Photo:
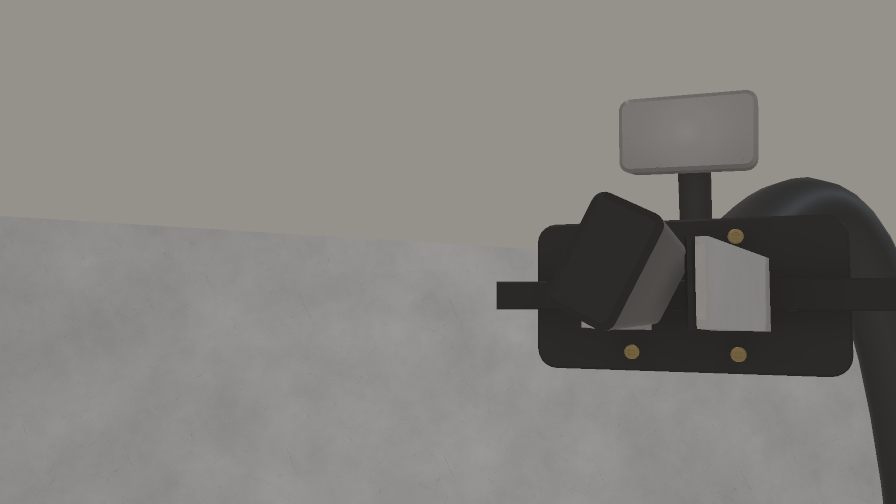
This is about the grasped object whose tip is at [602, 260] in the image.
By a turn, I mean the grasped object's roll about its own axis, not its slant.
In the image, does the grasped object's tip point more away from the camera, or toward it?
toward
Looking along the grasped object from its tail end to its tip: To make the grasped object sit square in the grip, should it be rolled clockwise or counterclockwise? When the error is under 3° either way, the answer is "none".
clockwise
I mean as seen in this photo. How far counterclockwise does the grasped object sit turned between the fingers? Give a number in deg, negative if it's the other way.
-27.3
